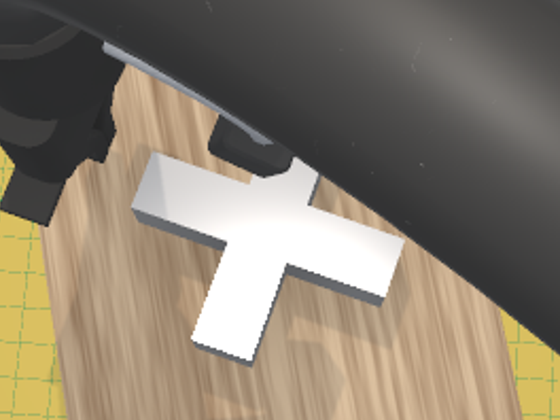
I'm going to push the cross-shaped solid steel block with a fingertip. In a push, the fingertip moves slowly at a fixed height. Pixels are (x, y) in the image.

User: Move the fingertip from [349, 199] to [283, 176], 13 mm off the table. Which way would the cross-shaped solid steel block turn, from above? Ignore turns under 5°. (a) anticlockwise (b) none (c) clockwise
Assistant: a
